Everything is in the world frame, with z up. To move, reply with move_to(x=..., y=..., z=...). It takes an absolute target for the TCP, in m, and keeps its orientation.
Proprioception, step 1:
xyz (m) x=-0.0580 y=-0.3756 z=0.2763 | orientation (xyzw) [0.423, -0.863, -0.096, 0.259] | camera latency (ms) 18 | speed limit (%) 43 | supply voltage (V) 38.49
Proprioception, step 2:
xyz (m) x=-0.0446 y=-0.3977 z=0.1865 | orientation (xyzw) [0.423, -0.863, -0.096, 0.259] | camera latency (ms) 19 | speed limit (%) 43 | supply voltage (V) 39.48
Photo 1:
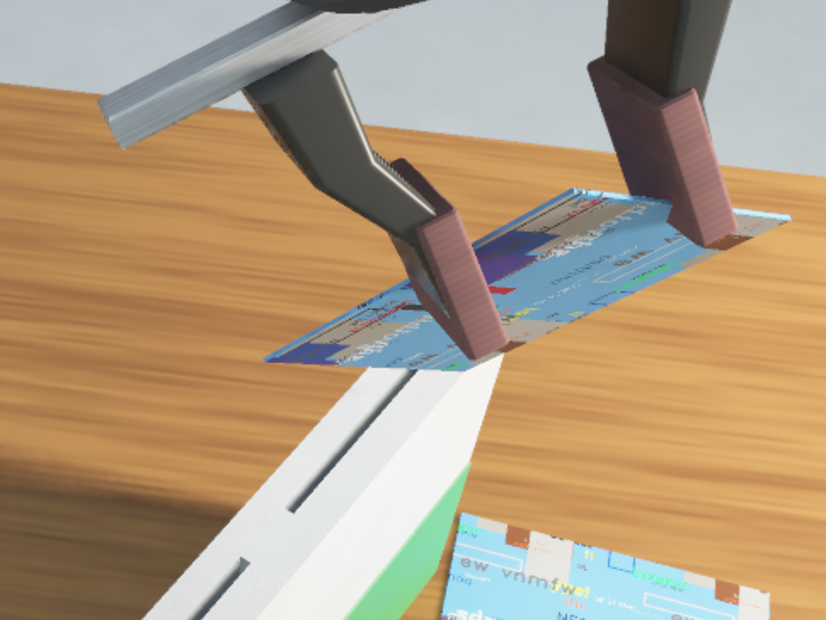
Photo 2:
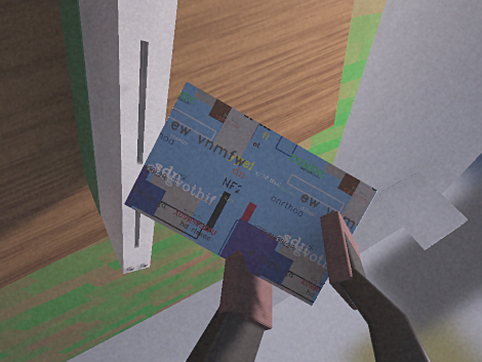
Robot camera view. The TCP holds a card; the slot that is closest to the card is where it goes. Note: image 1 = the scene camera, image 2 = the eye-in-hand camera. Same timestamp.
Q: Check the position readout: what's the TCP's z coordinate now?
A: 0.1865 m
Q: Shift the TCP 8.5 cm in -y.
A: move_to(x=-0.0446, y=-0.4827, z=0.1865)
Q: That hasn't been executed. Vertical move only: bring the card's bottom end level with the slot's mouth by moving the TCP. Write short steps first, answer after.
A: Now at x=-0.0446 y=-0.3977 z=0.1865
Move by x=0.0000 y=0.0000 z=-0.0203
x: -0.0446 + 0.0000 = -0.0446
y: -0.3977 + 0.0000 = -0.3977
z: 0.1865 - 0.0203 = 0.1662
Answer: move_to(x=-0.0446, y=-0.3977, z=0.1662)
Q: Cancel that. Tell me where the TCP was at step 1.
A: x=-0.0580 y=-0.3756 z=0.2763
